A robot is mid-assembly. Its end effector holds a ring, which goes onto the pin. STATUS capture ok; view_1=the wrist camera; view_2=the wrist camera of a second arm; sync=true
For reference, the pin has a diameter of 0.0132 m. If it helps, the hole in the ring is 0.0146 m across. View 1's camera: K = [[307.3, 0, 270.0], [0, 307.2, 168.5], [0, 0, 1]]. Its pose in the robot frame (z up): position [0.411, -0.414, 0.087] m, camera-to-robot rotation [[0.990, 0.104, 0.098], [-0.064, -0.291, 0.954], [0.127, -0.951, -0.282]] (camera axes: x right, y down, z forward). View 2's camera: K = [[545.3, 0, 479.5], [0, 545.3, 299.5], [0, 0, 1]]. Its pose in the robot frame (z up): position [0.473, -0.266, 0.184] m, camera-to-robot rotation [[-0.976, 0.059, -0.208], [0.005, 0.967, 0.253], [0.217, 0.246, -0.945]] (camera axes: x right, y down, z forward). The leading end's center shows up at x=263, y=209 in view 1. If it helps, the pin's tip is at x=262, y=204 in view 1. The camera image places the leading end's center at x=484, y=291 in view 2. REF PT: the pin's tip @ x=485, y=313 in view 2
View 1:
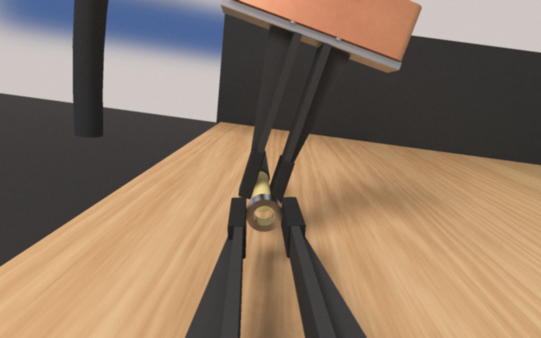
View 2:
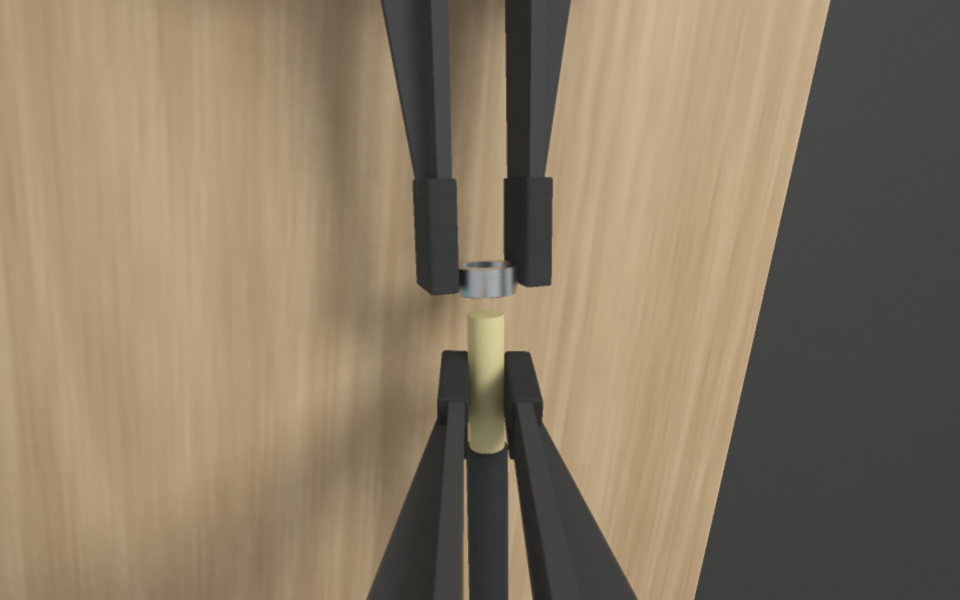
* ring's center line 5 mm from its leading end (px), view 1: x=264, y=212
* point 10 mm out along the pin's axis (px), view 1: x=263, y=210
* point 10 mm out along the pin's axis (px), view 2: x=485, y=286
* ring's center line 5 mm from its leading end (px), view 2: x=483, y=277
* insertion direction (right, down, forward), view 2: [0.01, 0.98, 0.22]
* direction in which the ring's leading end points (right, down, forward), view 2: [0.02, 0.98, 0.22]
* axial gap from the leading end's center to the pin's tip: 8.3 mm
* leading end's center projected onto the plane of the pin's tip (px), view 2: x=484, y=314
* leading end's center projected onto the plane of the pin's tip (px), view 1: x=263, y=204
